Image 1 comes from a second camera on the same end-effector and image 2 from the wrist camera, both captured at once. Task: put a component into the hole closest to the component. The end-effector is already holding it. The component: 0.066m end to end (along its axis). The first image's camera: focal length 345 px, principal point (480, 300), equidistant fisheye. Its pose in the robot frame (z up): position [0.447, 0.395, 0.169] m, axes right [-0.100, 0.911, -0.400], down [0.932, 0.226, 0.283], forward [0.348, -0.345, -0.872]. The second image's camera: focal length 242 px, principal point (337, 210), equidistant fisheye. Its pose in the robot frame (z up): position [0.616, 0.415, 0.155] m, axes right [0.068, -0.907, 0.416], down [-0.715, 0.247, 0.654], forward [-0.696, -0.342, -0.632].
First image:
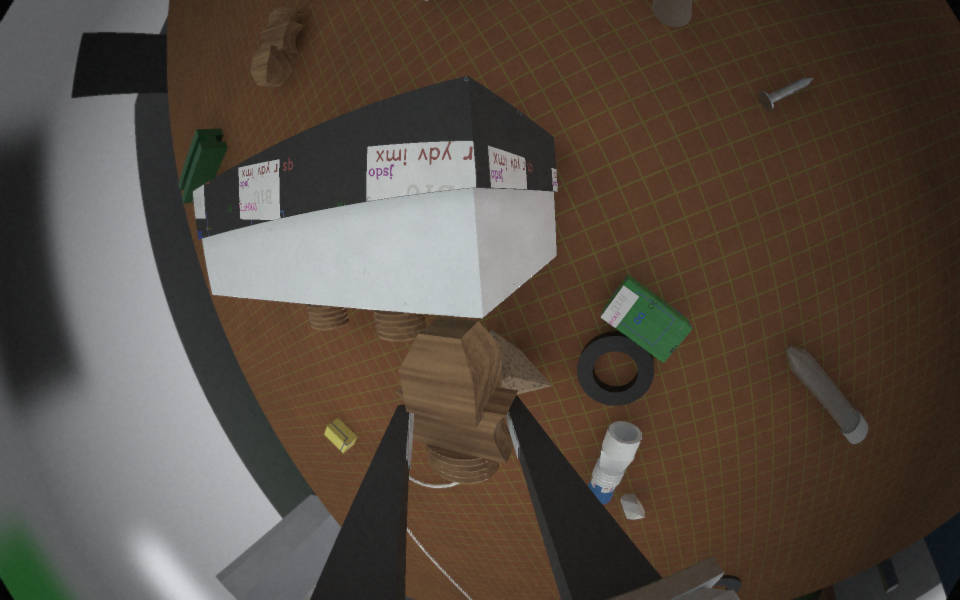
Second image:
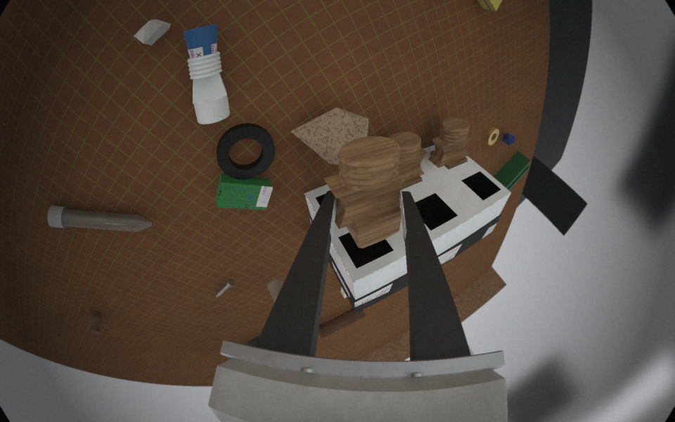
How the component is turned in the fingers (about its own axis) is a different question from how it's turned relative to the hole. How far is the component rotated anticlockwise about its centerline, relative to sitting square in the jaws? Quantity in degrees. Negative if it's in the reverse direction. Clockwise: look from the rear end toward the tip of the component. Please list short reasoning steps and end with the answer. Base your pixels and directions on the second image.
Across its tip, its midline runs from (358, 239) to (378, 231)
Square in the fingers, that would run from (356, 235) to (380, 235)
So it's rolled about 28° anticlockwise
Final answer: 28
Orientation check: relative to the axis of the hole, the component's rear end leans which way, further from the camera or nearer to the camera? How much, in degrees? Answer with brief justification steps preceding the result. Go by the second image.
Tip at (368, 235)
50 mm back along its center line: (369, 174)
If it were straight, that would be at (367, 177)
The difference has a component of 3.2 px further from the camera
At about 1.29 px/mm, that's 3.2 / 1.29 = 2.5 mm
Its rear end leans asin(2.5 / 50) = 3° that way, so its tip points nearer to the camera
Final answer: further, 3°
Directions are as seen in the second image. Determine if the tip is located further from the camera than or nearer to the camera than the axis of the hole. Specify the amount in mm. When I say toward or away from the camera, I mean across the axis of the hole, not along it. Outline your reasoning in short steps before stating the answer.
The second image: tip at (368, 235), hole at (365, 243)
The first image: tip at (449, 327), hole at (452, 292)
Let g be the gap along the axis, d the offset away from the second image's camera, and s the offset to the right in the second image
s ≈ 2.2 mm
In the second image it looks 5.5 mm out along the axis: 0.55 g + 0.84 d - 0.01 s = 5.5
In the first image it looks 11.6 mm out along the axis: 0.97 g - 0.25 d - 0.01 s = 11.6
Solving: g = 11.7 mm, d = -1.1 mm
Final answer: nearer, 1.1 mm
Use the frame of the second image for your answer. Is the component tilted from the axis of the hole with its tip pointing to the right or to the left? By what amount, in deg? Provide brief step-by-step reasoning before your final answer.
Tip at (368, 235)
50 mm back along its center line: (369, 174)
If it were straight, that would be at (367, 177)
The difference has a component of 1.9 px to the right
At about 1.97 px/mm, that's 1.9 / 1.97 = 1.0 mm
Its rear end leans asin(1.0 / 50) = 1° that way, so its tip points to the left
Final answer: left, 1°
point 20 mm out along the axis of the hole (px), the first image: (457, 347)
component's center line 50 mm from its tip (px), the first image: (460, 438)
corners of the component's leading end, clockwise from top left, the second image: (353, 231), (373, 223), (384, 239), (363, 248)
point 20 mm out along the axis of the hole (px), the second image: (364, 226)
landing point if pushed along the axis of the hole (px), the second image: (368, 245)
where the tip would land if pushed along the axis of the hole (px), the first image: (445, 293)
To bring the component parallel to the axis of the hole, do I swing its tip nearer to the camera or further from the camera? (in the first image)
further
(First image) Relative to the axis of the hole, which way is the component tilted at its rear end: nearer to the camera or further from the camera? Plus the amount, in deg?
further, 3°
